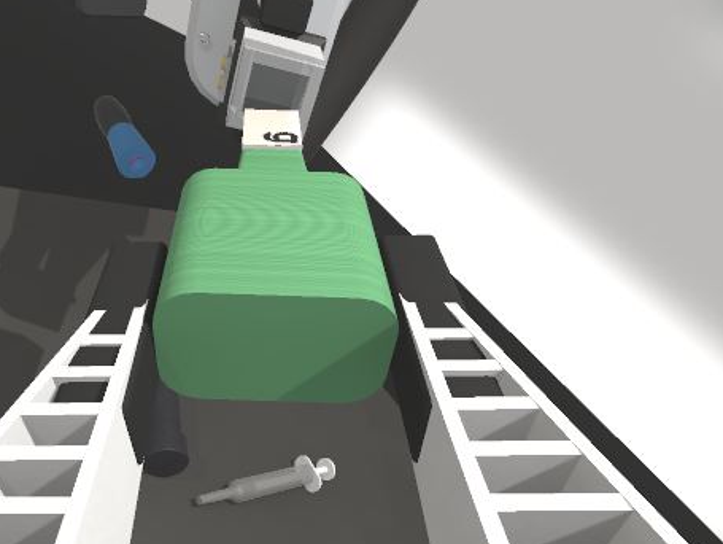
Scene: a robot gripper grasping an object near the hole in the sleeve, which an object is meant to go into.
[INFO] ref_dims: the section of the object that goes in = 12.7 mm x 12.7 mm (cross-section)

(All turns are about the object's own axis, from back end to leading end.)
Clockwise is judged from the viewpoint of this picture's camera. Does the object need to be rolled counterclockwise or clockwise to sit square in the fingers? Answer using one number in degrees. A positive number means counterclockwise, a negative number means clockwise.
4
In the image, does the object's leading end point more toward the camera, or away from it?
Away
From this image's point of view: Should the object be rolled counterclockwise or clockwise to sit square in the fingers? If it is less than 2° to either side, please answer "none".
Counterclockwise
